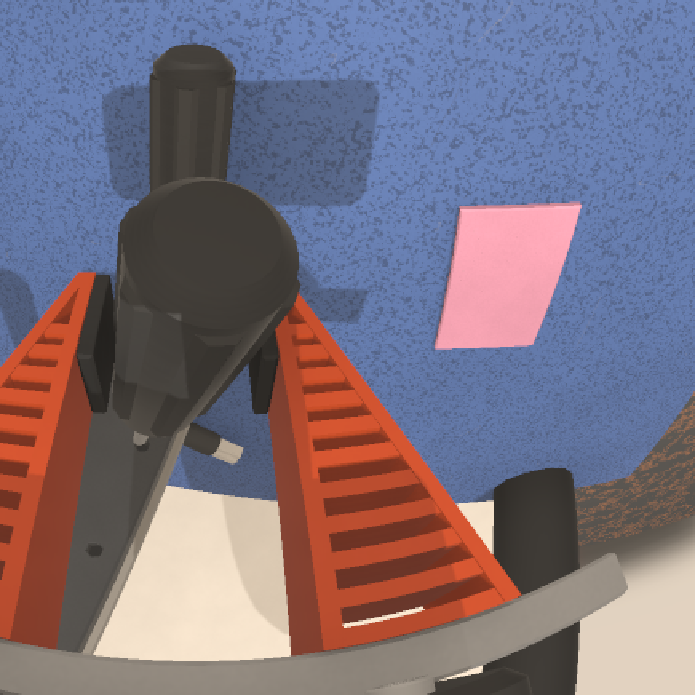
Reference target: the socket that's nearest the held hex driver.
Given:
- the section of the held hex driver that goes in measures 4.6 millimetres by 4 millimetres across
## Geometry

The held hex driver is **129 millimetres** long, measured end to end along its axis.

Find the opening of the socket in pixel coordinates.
(142, 444)
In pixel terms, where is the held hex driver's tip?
(139, 439)
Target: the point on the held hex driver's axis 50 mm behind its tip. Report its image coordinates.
(151, 408)
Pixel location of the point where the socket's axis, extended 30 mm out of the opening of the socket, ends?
(138, 408)
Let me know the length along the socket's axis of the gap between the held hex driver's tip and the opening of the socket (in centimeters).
0.58 cm
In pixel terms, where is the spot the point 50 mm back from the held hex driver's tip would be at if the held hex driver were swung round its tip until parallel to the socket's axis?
(131, 365)
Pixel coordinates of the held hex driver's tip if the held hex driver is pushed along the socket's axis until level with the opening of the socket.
(139, 445)
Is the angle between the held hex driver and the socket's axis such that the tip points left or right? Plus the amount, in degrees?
Left, 5°
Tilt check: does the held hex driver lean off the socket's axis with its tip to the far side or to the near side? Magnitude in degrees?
Far side, 14°
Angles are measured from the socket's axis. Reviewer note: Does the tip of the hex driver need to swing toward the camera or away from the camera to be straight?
The tip needs to swing 14° toward the camera.
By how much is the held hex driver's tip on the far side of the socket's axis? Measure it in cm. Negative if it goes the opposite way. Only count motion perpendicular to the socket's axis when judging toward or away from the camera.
-0.03
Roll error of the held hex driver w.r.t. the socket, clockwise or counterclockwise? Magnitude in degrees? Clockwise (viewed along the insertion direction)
Hard to tell from this view: probably between 1° clockwise and 32° counterclockwise. A closer look or another angle would help.
